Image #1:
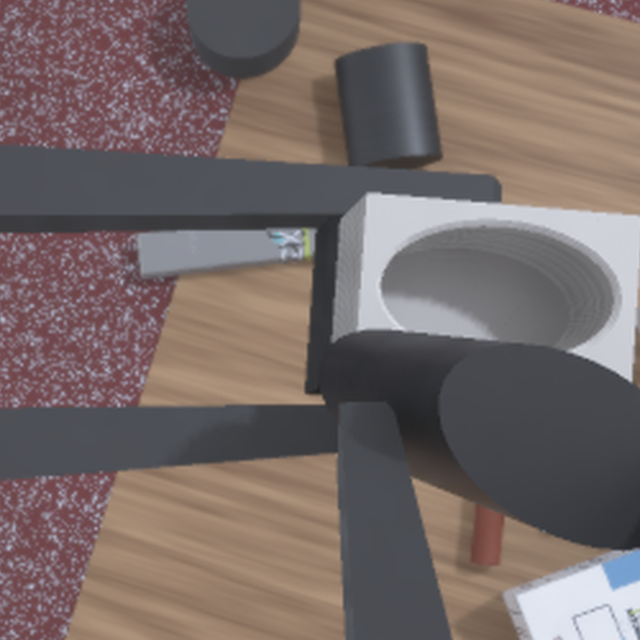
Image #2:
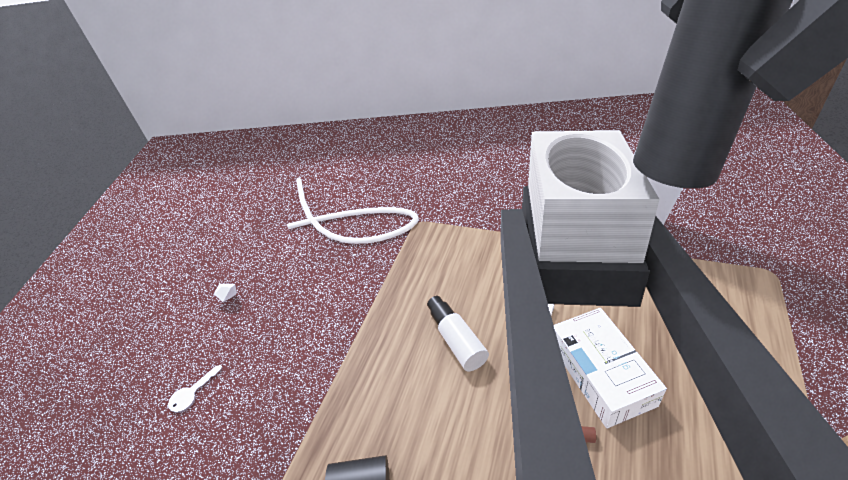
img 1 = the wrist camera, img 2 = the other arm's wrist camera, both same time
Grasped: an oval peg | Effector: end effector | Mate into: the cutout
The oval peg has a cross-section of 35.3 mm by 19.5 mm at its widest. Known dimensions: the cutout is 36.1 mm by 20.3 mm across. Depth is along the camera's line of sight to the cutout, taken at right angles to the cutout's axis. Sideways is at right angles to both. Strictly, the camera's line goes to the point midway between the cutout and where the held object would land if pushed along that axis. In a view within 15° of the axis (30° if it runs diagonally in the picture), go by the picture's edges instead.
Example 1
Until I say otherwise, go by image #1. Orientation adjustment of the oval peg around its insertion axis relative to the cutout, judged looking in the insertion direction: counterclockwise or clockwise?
counterclockwise
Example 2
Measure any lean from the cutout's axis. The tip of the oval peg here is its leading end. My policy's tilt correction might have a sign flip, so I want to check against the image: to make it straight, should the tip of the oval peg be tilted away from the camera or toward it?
The tip should be tilted away from the camera.
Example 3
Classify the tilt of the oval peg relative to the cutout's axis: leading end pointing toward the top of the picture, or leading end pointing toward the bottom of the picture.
Up
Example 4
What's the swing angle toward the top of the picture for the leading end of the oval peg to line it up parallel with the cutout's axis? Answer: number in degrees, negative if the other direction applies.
-11
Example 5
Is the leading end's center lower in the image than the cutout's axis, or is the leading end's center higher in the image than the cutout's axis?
Lower
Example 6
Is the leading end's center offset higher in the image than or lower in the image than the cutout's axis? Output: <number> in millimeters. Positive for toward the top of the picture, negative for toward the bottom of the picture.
-13
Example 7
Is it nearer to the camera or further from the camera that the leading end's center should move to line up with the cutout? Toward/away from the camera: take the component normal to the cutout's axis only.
Further
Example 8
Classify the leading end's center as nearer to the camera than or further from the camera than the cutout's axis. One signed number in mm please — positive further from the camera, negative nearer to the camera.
-18
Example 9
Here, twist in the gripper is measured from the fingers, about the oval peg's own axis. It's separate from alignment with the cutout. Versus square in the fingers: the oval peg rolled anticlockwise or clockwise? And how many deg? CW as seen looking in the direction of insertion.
Clockwise, 30°
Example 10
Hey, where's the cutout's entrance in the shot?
[499, 292]
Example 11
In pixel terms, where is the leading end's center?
[423, 409]
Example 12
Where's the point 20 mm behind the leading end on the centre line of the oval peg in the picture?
[483, 425]
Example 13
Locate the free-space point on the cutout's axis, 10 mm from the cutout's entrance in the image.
[523, 281]
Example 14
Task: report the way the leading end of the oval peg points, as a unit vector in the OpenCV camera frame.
[-0.18, -0.15, 0.97]
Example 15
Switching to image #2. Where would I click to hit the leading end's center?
[674, 165]
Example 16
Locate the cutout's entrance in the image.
[586, 160]
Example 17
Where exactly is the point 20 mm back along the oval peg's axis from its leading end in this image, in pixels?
[705, 83]
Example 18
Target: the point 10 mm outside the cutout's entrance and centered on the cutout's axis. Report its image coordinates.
[591, 126]
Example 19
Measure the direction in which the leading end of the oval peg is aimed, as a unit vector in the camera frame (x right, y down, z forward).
[-0.10, 0.88, 0.46]
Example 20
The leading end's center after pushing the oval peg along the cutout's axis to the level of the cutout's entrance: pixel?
[671, 179]
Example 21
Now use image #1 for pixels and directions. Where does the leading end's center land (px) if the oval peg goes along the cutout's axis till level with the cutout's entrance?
[416, 411]
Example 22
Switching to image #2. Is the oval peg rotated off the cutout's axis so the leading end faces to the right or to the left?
Left
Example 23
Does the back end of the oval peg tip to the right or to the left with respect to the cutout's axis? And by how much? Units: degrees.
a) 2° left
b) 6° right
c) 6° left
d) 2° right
b
